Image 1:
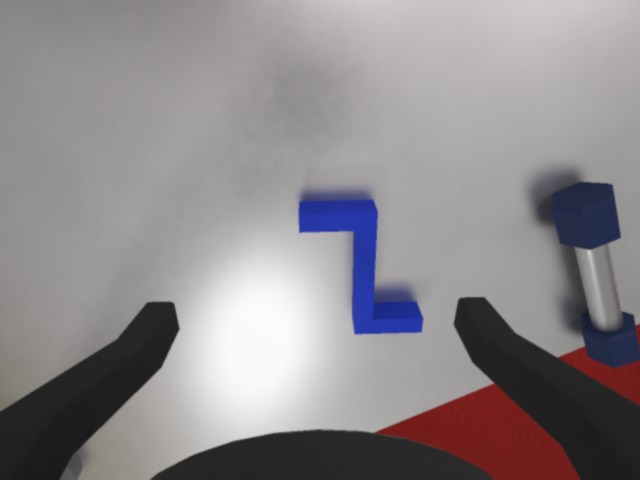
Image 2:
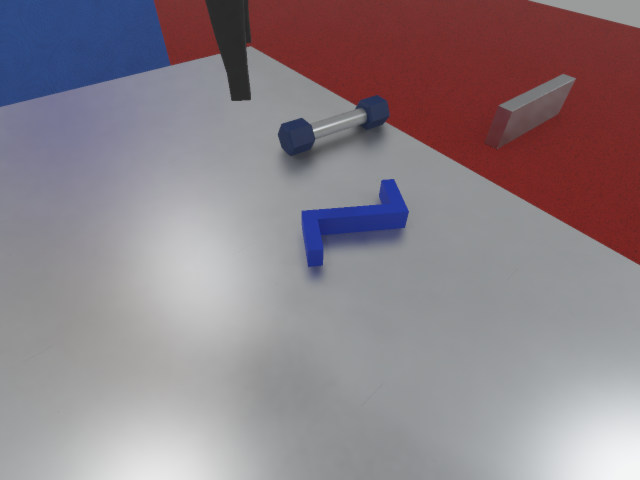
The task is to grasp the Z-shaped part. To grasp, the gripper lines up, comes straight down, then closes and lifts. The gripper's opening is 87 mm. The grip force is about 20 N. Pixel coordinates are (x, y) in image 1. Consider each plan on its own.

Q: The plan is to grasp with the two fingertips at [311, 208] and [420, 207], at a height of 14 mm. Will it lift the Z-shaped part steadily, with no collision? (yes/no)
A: no

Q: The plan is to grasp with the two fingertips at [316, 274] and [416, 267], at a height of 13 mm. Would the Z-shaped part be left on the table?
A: No

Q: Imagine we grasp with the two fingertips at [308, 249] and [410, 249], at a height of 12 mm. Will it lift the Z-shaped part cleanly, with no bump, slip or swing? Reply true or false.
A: true

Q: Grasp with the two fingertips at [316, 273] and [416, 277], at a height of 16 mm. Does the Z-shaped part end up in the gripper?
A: Yes

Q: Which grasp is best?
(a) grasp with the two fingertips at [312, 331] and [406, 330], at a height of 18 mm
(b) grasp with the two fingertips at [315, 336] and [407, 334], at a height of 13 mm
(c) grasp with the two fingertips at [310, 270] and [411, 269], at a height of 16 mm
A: (c)

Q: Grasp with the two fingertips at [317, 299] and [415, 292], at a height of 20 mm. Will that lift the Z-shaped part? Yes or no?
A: Yes

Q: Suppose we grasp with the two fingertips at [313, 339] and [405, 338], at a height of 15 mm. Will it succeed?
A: No.

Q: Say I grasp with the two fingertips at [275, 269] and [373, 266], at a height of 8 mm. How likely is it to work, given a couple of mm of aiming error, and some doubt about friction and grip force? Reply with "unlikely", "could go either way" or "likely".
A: could go either way
